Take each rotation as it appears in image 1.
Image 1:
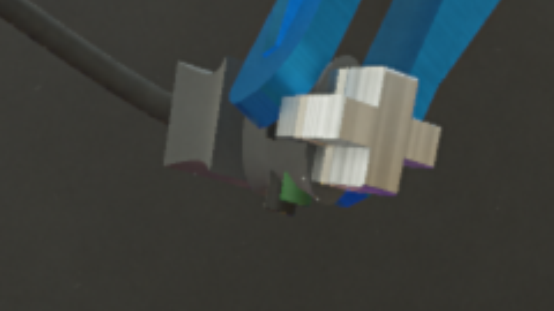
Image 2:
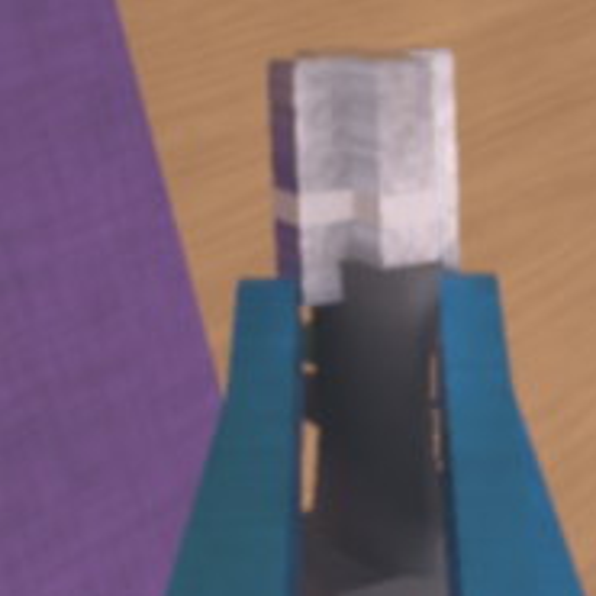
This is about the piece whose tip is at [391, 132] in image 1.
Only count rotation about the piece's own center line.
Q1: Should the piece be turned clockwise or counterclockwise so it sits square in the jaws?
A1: Clockwise
